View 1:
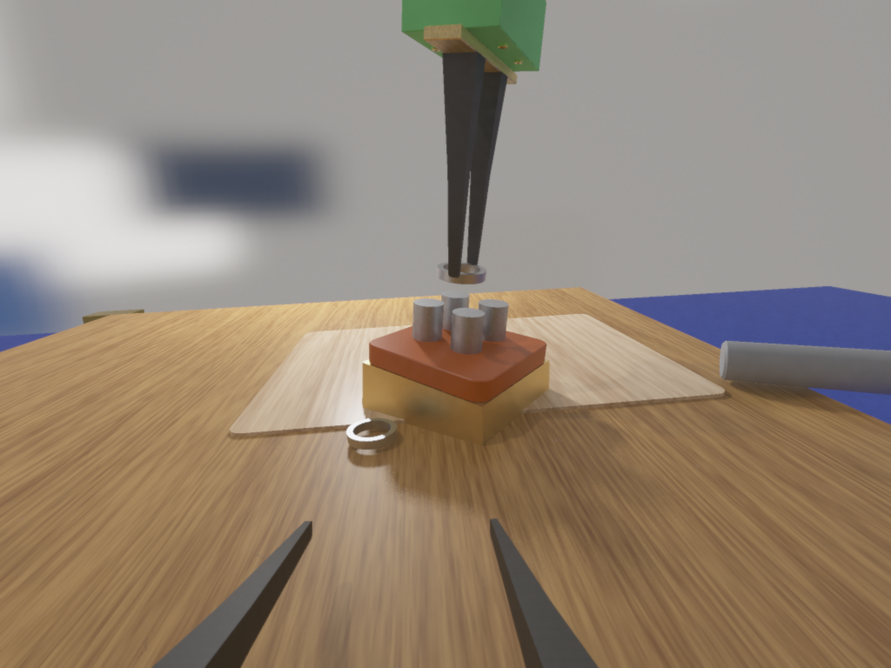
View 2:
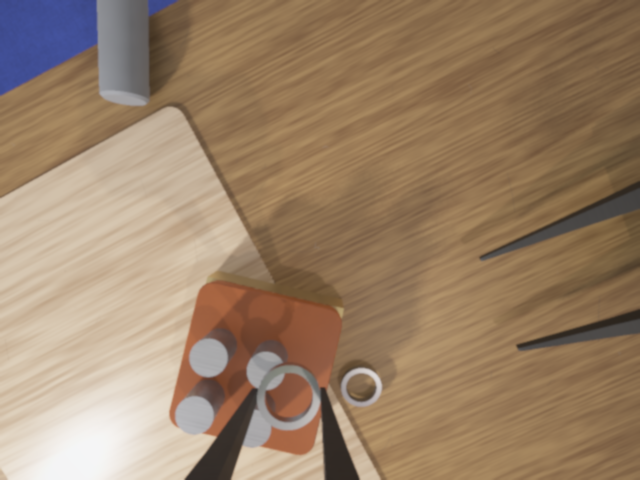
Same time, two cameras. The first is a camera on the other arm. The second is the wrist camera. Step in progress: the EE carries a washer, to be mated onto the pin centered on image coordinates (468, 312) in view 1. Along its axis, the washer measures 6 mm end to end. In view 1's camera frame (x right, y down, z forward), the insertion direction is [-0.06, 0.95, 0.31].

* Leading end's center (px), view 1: (460,277)
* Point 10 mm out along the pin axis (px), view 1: (469,298)
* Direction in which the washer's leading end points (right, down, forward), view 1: [-0.08, 0.93, 0.37]
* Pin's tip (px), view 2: (265,370)
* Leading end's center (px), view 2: (289,392)
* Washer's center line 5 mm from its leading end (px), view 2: (288,396)
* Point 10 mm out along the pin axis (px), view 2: (263,377)
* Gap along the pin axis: 27.5 mm
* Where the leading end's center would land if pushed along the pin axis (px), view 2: (292,373)
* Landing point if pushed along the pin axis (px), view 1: (458,317)
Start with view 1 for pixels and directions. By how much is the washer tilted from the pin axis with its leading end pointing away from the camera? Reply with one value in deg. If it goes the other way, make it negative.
3
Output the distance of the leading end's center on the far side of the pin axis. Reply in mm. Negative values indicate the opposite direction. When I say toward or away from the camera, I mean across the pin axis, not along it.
-14.4
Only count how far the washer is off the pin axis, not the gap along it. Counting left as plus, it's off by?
6.9 mm
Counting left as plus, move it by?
-6.9 mm
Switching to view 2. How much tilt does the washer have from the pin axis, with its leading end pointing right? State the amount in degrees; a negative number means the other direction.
-2
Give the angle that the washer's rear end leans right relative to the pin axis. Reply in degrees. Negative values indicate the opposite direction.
2
